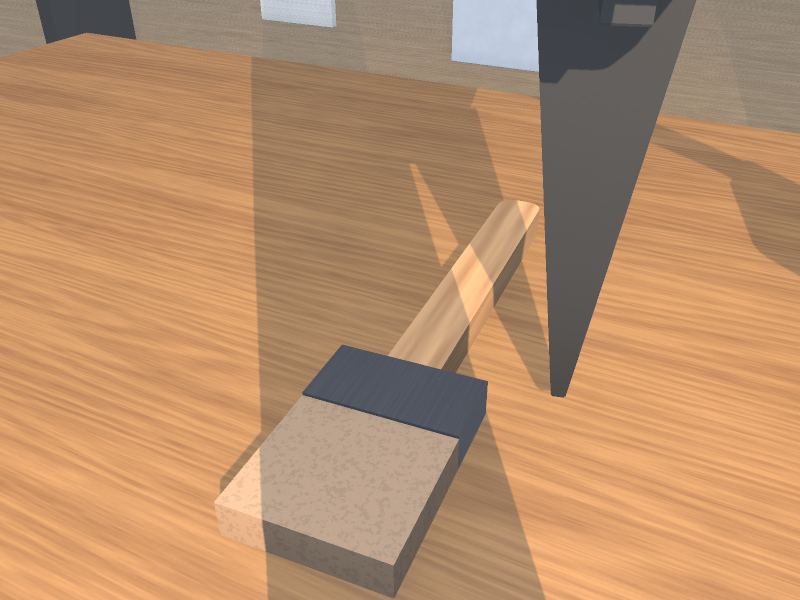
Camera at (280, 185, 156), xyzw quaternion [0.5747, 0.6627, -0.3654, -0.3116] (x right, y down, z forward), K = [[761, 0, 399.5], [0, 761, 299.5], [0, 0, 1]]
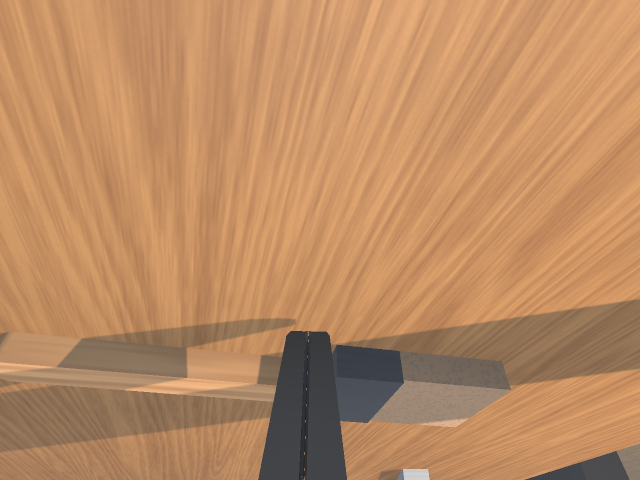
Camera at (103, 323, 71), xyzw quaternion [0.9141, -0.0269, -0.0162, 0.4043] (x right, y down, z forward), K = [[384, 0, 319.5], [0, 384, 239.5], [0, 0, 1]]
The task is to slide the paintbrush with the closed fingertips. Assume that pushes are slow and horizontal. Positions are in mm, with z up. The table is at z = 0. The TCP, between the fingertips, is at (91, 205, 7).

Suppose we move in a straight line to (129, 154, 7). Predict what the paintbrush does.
It slides, and turns clockwise by about 10° (seen from above).
